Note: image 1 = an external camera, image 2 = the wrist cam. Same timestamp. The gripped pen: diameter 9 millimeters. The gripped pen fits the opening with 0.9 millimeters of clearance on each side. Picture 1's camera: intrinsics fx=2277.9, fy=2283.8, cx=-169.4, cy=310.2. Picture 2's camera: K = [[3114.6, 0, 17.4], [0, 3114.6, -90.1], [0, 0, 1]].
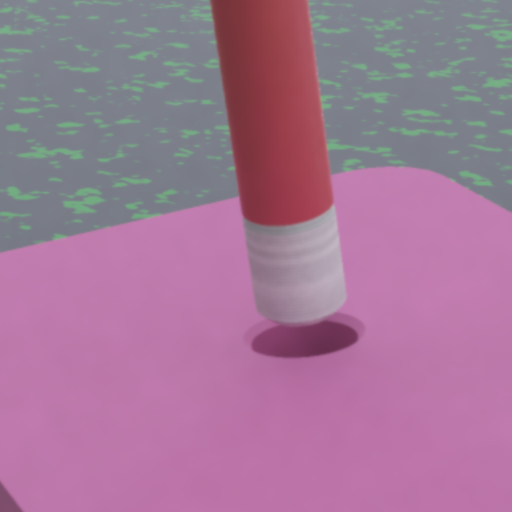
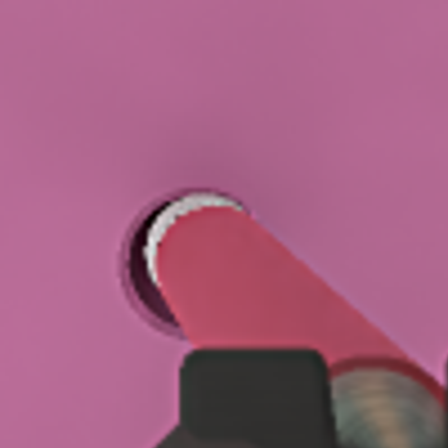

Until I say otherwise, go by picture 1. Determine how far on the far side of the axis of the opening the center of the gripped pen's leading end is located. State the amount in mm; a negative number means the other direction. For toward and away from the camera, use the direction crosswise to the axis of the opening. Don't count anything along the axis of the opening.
-2
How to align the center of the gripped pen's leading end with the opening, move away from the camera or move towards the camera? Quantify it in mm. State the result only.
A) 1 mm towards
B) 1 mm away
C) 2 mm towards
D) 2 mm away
D
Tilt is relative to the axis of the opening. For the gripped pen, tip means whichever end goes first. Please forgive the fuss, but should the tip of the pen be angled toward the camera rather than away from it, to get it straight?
Yes
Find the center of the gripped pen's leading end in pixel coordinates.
[301, 309]
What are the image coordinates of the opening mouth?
[303, 333]
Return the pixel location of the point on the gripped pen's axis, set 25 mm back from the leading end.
[270, 80]
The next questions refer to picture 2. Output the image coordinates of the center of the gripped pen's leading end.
[203, 251]
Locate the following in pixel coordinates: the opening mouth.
[196, 264]
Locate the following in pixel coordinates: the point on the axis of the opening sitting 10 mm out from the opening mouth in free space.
[197, 289]
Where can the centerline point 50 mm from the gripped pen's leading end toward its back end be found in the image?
[264, 325]
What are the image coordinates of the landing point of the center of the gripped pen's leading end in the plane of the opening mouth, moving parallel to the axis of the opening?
[202, 243]
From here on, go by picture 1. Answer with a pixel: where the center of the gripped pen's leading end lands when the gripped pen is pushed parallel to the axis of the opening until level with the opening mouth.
[304, 340]
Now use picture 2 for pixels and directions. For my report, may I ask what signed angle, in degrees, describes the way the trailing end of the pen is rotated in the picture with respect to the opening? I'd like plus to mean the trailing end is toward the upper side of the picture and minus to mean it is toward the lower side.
+5°
